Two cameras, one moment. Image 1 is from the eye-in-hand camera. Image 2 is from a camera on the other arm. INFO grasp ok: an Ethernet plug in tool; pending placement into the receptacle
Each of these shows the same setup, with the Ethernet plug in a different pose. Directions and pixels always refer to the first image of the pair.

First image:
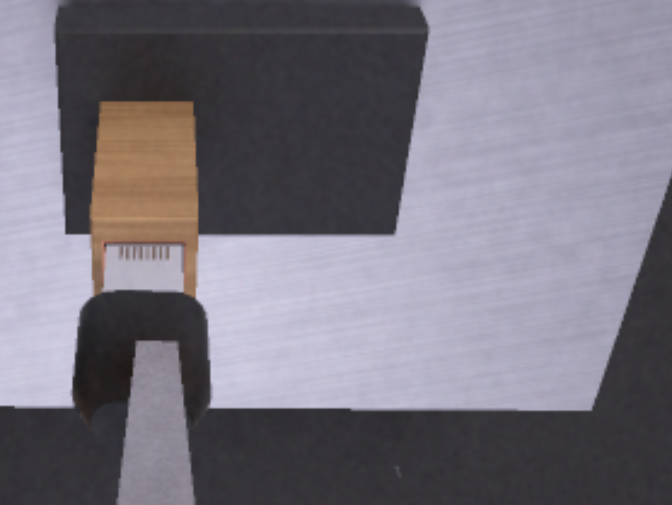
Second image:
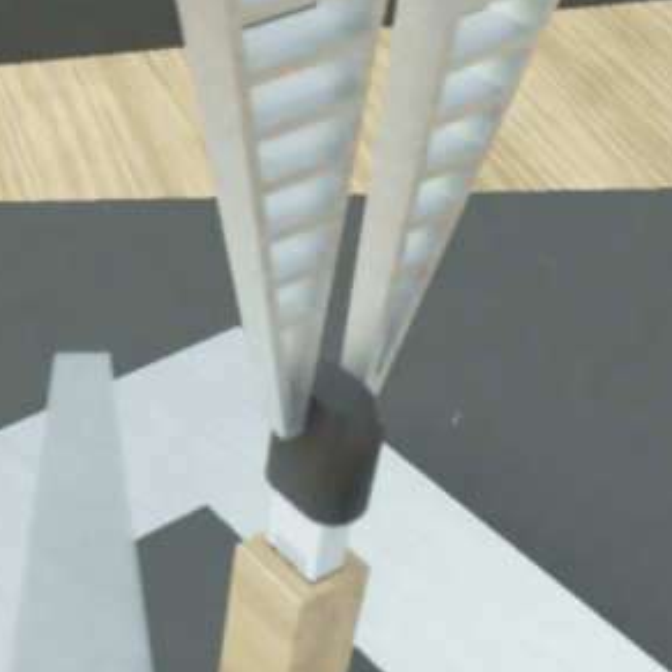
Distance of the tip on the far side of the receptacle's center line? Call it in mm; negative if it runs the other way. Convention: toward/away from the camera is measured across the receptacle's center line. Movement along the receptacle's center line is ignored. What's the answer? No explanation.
0.0
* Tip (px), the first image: (144, 262)
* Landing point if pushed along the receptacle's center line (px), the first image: (144, 261)

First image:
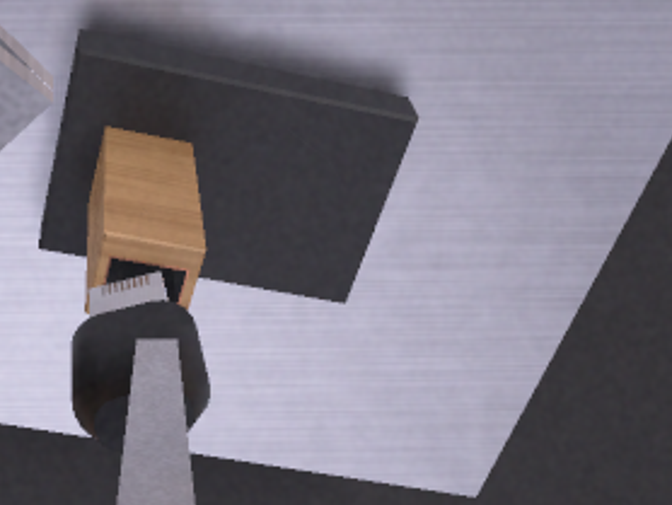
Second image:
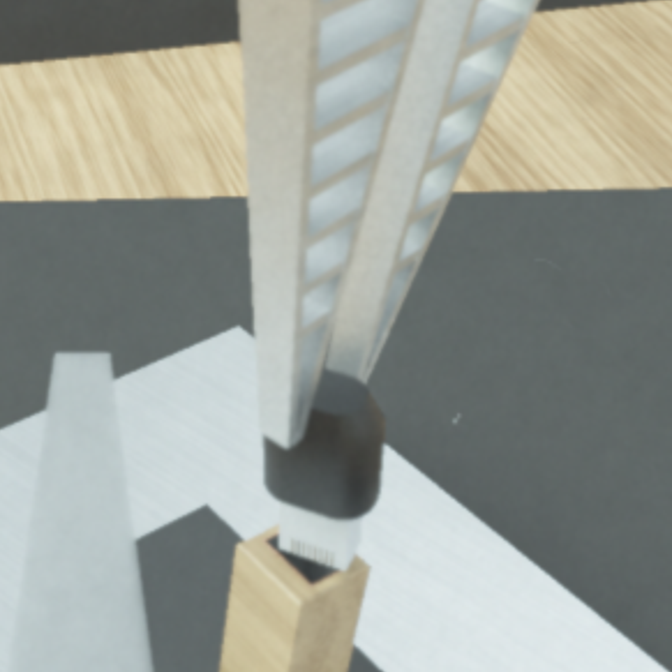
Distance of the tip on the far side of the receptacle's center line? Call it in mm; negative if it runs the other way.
0.5
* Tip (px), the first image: (129, 298)
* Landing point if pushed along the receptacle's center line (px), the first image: (129, 286)

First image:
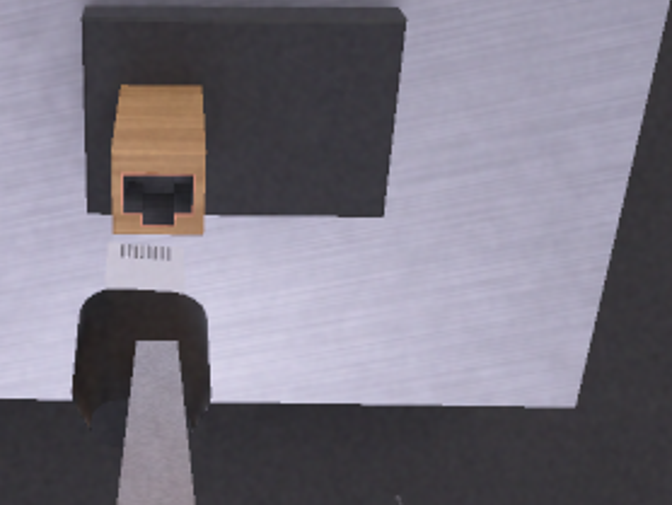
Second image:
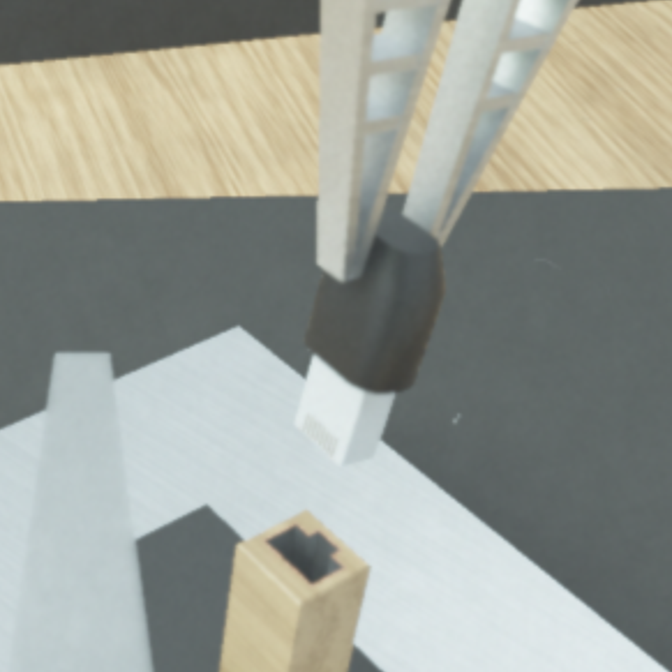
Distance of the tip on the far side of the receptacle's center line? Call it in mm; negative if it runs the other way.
0.1
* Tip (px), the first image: (144, 261)
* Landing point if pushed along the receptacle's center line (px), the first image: (148, 194)
